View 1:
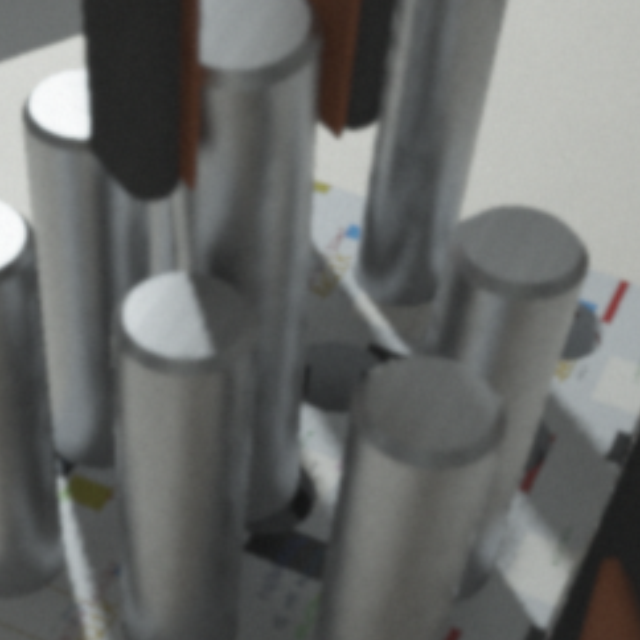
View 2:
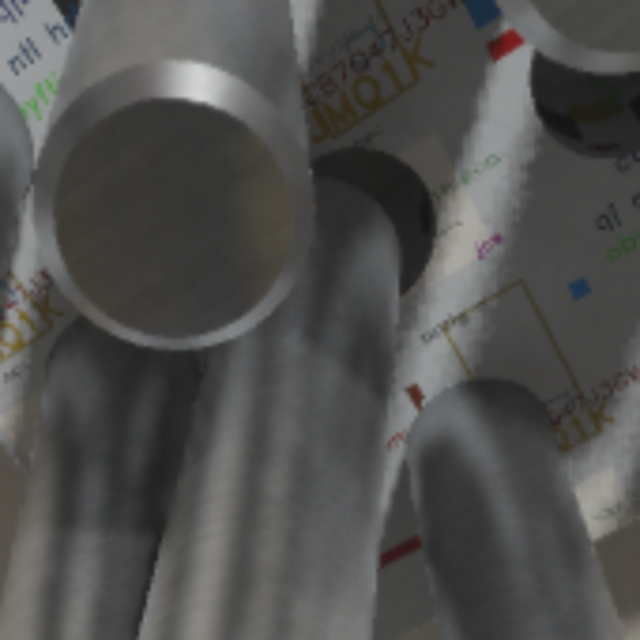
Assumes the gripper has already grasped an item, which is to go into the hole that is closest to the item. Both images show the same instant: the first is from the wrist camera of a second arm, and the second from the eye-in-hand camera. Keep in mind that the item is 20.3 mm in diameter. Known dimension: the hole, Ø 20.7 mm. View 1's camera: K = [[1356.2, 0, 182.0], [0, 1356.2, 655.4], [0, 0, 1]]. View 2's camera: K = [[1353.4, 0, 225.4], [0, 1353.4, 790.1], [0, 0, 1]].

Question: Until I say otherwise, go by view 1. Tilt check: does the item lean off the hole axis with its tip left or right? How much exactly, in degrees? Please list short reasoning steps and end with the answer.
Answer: Tip at [243, 480]
50 mm back along its center line: [242, 300]
If it were straight, that would be at [259, 266]
The difference has a component of 14.6 px left
At about 6.44 px/mm, that's 14.6 / 6.44 = 2.3 mm
Its back end leans asin(2.3 / 50) = 3° that way, so its tip points right
Answer: right, 3°
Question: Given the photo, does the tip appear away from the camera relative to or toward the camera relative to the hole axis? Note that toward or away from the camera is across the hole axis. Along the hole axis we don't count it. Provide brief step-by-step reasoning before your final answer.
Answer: View 1: tip at [243, 480], hole at [263, 492]
View 2: tip at [316, 254], hole at [352, 235]
Let g be the gap along the axis, d the offset away from view 1's camera, and s the offset to the right in view 1
s ≈ -3.9 mm
In view 1 it looks 2.0 mm out along the axis: 0.66 g + 0.75 d + 0.01 s = 2.0
In view 2 it looks 1.2 mm out along the axis: 0.38 g - 0.62 d + 0.69 s = 1.2
Solving: g = 6.0 mm, d = -2.6 mm
Answer: toward
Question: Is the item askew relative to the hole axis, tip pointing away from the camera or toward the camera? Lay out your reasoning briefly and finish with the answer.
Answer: Tip at [243, 480]
50 mm back along its center line: [242, 300]
If it were straight, that would be at [259, 266]
The difference has a component of 32.1 px toward the camera
At about 4.33 px/mm, that's 32.1 / 4.33 = 7.4 mm
Its back end leans asin(7.4 / 50) = 9° that way, so its tip points away from the camera
Answer: away
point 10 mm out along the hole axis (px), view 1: [266, 456]
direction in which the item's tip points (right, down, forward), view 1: [0.05, 0.44, 0.90]
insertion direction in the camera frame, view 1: [-0.01, 0.56, 0.83]
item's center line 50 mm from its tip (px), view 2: [276, 512]
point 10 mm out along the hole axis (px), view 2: [358, 268]
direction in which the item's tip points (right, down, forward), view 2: [0.12, -0.75, 0.64]
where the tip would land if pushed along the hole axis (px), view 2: [314, 234]
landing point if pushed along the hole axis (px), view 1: [242, 501]
